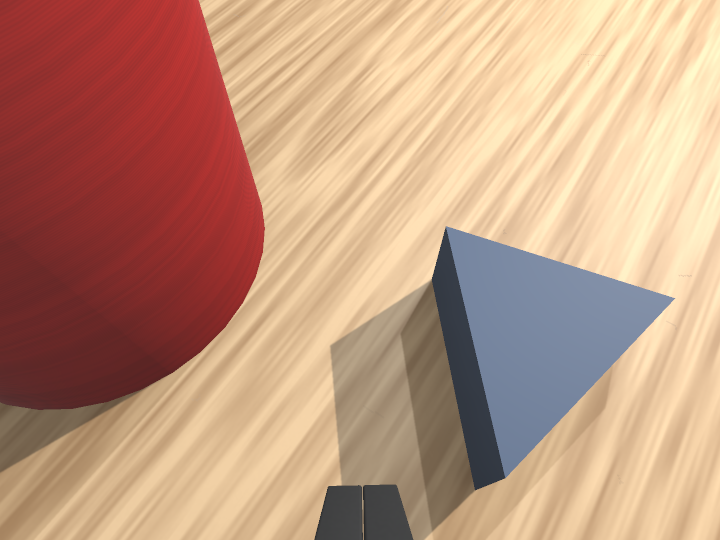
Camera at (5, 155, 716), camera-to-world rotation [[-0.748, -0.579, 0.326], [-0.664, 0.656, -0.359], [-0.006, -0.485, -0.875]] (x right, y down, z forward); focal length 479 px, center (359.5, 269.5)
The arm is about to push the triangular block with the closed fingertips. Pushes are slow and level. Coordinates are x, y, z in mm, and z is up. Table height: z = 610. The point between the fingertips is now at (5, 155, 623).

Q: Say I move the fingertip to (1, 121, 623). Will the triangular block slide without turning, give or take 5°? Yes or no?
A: No

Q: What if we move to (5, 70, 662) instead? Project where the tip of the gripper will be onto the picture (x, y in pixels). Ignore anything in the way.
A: (712, 85)

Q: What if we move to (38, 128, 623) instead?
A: (329, 306)

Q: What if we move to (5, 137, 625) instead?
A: (428, 451)

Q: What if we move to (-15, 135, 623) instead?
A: (526, 521)
